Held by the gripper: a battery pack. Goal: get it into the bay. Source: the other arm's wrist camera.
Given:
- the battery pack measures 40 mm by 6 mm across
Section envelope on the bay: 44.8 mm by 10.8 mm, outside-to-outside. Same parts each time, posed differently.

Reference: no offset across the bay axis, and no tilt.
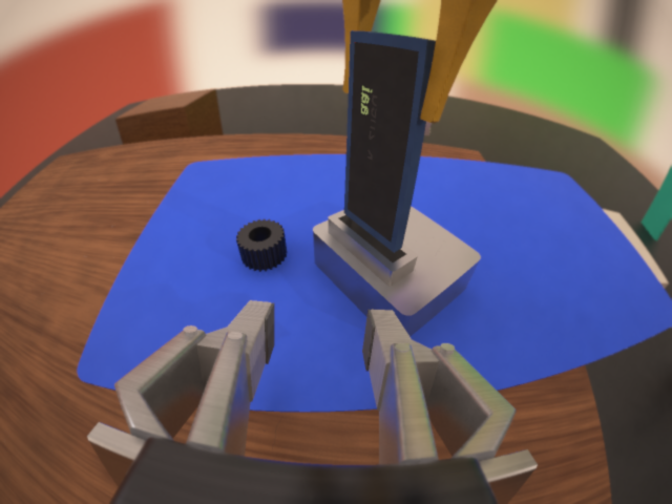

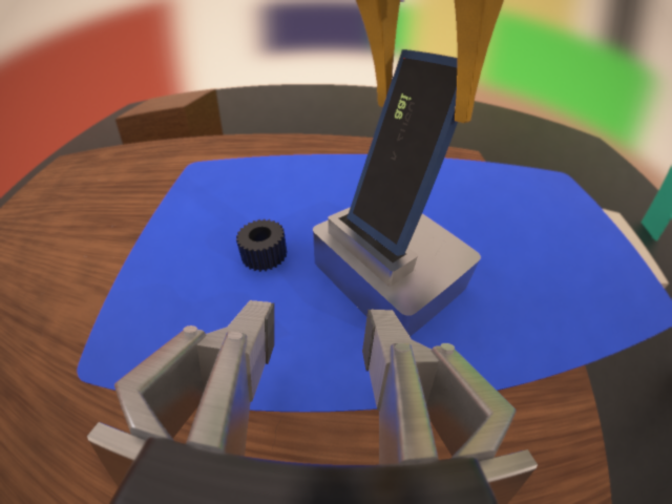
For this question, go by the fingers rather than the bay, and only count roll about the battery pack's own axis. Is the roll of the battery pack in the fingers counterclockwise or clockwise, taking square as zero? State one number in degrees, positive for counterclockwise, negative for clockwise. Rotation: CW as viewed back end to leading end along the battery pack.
2
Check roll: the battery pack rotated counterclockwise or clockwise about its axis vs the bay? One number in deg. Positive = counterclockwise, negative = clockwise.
-1
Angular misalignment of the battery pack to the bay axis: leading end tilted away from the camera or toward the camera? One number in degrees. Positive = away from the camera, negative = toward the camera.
-17
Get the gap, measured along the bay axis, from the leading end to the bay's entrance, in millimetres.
2 mm

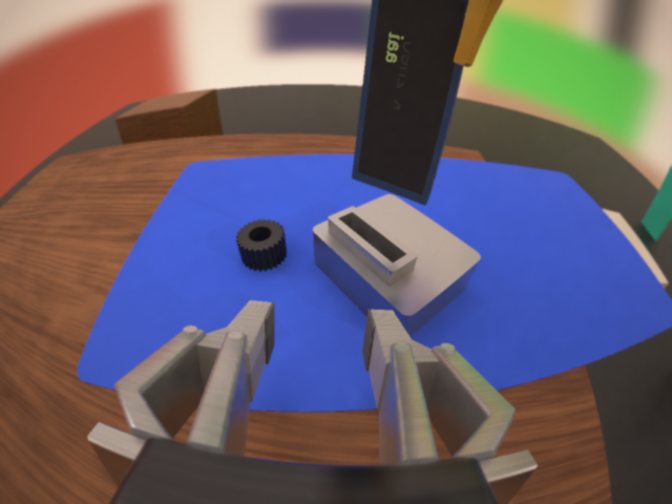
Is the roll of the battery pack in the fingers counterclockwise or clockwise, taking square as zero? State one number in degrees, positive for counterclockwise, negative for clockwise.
23
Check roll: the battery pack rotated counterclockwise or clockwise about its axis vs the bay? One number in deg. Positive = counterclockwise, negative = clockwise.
23
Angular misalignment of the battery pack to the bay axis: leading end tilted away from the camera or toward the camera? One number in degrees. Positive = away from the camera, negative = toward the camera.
-1
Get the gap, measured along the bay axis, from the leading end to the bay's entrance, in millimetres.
27 mm

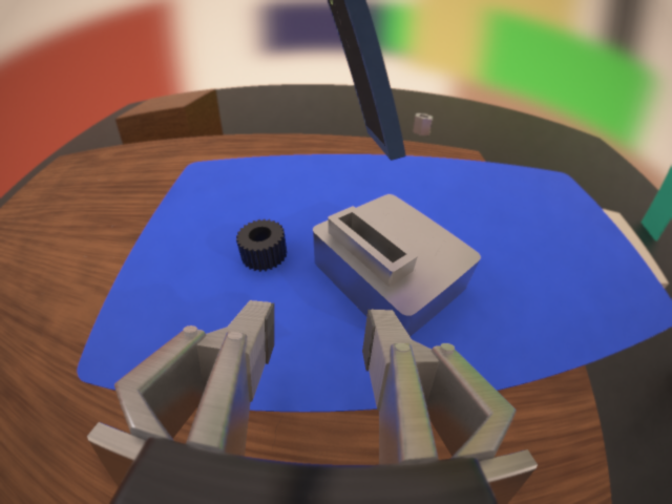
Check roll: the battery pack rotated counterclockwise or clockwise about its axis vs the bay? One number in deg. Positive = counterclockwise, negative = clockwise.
-30
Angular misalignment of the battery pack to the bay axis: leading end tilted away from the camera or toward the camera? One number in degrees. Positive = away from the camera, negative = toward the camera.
-2
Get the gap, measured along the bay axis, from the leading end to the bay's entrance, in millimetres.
57 mm

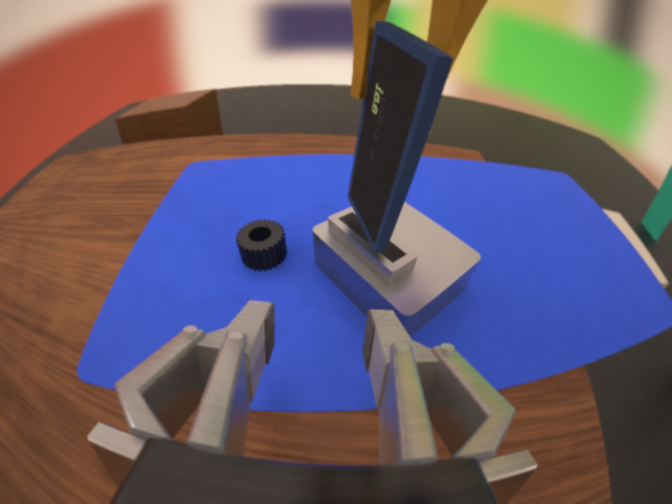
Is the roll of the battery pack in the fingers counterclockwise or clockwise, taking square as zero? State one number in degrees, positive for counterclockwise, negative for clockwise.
-18
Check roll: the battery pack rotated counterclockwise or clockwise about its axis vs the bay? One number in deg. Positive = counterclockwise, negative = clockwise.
-18
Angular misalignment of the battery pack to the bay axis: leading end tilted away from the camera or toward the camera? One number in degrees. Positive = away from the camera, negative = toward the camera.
11
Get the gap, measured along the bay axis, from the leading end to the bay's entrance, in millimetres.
7 mm

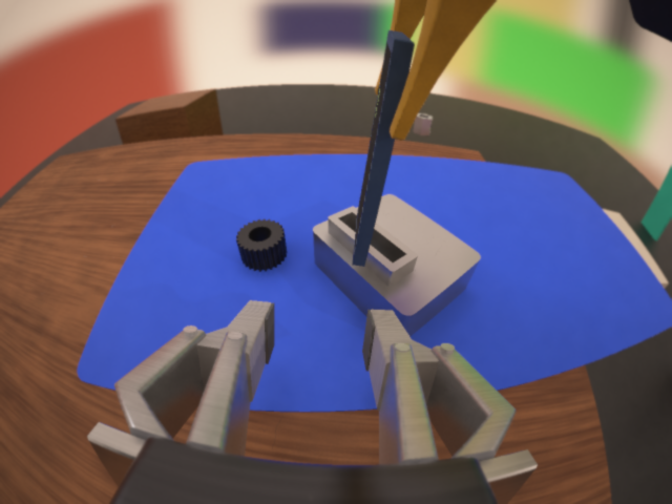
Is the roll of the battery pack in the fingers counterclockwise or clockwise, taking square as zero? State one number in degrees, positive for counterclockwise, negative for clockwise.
-6
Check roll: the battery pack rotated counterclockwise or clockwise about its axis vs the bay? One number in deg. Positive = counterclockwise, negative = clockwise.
-43
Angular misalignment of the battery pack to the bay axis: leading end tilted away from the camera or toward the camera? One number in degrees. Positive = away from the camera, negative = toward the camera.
3
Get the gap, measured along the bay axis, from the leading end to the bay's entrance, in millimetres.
4 mm

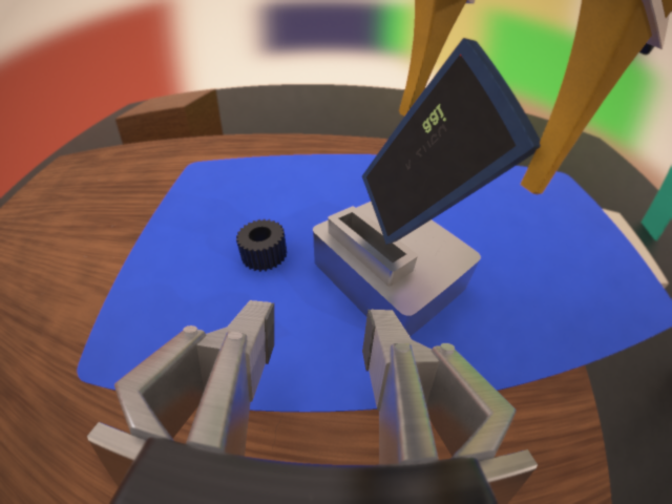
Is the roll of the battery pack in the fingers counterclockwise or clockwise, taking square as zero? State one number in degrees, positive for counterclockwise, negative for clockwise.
0
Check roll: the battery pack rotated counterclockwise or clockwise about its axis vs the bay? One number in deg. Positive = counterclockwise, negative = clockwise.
-15
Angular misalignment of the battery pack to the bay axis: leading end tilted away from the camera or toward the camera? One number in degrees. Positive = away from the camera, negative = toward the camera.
30
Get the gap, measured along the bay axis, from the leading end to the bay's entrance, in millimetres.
13 mm

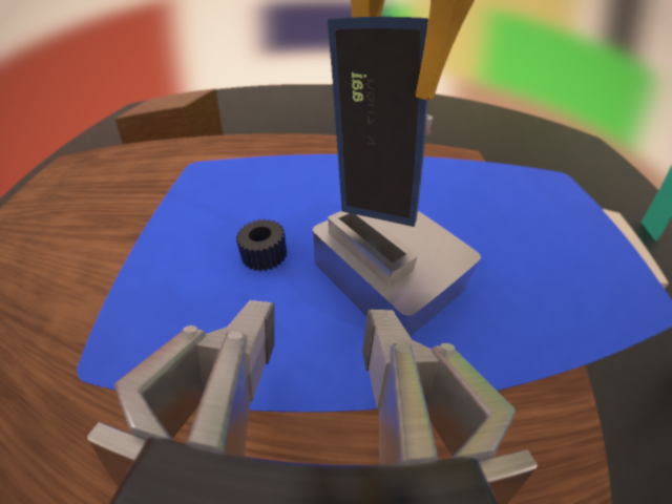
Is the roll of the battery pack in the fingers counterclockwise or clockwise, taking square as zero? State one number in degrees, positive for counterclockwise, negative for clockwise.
21
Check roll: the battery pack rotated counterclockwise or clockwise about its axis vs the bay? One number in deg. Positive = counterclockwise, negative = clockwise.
29
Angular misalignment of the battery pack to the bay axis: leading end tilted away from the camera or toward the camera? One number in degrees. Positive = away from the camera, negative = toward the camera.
0
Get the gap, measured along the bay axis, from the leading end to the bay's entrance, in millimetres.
11 mm
